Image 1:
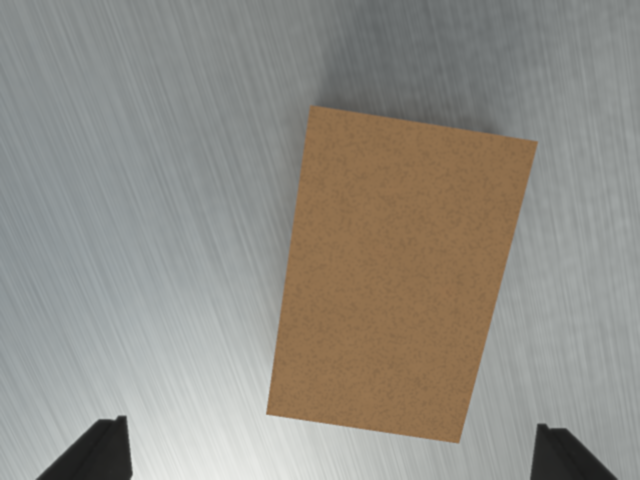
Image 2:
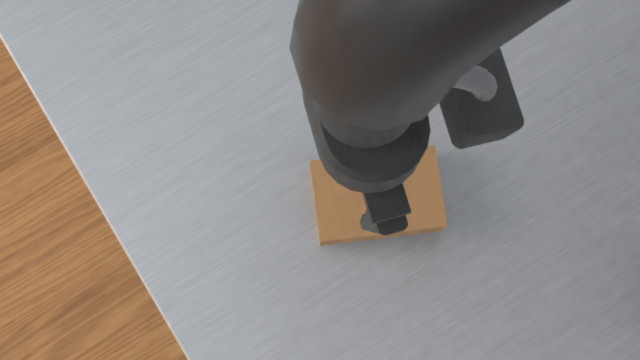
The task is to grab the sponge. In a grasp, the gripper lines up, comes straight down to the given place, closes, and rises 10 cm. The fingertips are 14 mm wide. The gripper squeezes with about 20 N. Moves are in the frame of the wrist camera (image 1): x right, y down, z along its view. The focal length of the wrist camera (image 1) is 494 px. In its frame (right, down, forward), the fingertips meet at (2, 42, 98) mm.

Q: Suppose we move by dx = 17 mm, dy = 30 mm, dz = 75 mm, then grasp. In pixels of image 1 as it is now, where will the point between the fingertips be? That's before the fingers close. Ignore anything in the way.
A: (373, 443)

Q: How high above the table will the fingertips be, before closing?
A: 9 mm

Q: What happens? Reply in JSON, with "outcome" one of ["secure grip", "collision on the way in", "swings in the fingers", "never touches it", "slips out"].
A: {"outcome": "never touches it"}
